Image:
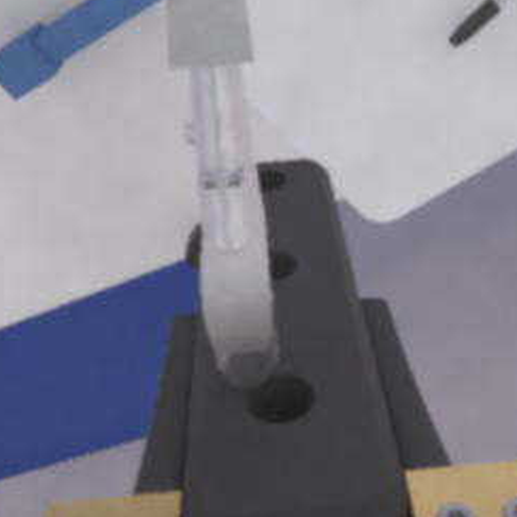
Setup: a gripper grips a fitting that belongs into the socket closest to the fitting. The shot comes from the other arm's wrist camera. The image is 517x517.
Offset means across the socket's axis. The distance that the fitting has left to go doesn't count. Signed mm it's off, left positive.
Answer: 4.0 mm
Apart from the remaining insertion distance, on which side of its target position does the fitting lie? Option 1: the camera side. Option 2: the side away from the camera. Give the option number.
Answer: 2
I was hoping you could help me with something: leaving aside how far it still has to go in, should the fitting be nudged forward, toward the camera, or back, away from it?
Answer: forward
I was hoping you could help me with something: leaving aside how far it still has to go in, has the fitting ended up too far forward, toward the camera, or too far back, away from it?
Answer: back
